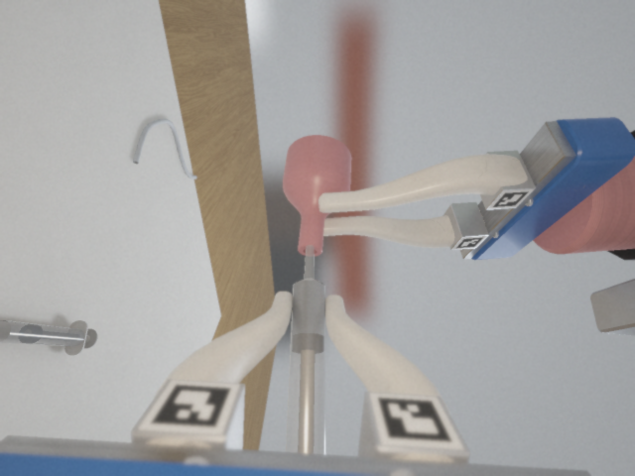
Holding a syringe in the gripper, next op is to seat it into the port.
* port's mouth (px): [310, 251]
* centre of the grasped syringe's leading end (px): [310, 246]
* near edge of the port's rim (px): [310, 248]
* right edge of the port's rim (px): [316, 252]
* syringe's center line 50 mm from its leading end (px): [307, 352]
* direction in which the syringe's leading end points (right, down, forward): [0.01, -0.88, 0.48]
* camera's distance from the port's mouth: 17.8 cm
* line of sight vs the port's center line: 64°
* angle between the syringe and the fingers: 51°

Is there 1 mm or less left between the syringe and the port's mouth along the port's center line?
yes
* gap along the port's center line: 0 mm
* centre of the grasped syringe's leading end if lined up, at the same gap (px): [309, 251]

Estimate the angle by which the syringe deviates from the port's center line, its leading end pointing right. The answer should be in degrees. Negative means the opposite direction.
-4

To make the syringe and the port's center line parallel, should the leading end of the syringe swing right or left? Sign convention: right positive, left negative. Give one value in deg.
4

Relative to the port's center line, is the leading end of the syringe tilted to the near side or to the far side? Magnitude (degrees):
0°

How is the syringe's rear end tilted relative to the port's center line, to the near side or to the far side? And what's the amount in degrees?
0°

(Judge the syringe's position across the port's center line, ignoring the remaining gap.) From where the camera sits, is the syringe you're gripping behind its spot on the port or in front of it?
In front
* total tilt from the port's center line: 4°
